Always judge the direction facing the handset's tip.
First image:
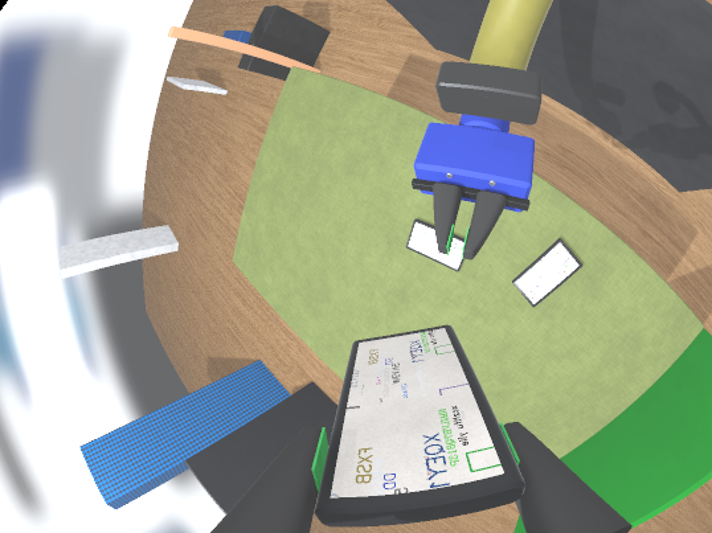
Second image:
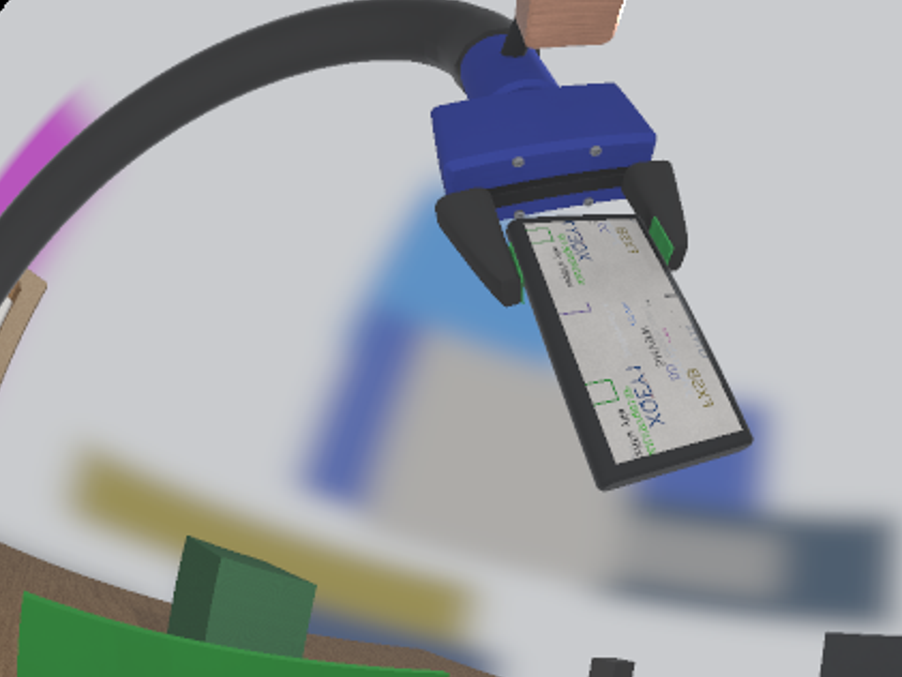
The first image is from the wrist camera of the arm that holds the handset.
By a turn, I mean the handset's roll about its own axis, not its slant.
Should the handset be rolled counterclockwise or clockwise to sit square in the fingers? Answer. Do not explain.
Counterclockwise
